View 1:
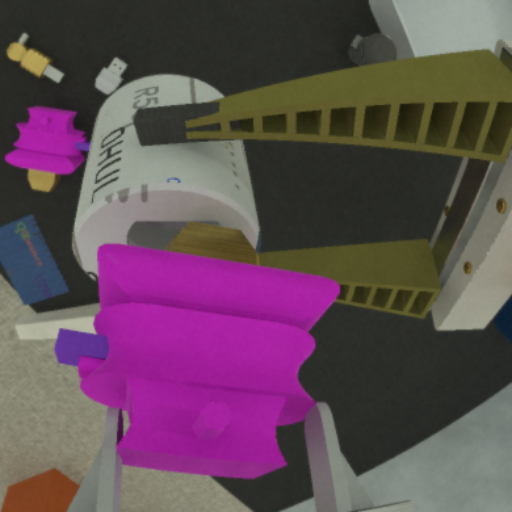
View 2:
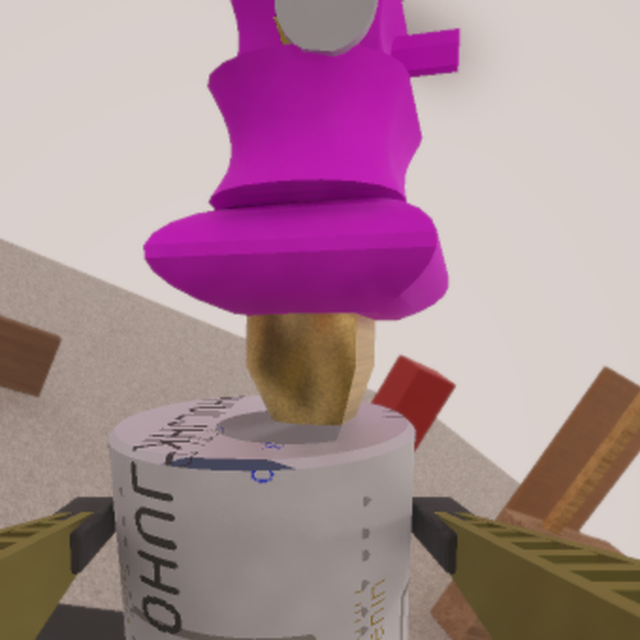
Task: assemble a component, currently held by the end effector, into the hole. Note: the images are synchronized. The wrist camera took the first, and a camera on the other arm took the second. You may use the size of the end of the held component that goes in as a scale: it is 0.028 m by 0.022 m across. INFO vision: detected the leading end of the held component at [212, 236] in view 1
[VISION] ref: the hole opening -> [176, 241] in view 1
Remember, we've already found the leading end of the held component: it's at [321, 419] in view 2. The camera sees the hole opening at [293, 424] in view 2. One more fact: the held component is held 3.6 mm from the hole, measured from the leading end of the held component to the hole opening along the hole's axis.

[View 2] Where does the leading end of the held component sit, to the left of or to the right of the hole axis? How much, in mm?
5.5 mm right
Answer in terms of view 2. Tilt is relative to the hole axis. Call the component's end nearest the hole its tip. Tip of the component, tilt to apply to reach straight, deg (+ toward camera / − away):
-6°
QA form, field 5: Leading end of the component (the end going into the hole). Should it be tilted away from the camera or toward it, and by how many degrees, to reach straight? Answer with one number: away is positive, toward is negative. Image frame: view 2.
6°
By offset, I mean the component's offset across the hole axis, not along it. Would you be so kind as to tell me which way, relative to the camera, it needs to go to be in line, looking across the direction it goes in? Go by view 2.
Away from the camera
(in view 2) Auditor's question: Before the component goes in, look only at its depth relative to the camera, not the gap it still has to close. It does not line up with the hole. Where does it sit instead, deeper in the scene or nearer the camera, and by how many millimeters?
Nearer the camera, 11.7 mm
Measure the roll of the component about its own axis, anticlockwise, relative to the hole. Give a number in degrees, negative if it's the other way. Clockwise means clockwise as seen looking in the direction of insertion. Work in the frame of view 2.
-6
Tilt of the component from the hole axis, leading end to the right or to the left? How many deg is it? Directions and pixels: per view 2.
1° left
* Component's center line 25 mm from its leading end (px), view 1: [207, 307]
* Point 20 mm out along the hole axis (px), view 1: [176, 294]
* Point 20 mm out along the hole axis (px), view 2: [291, 326]
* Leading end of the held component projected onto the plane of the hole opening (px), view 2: [321, 438]
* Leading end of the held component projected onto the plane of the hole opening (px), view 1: [211, 227]
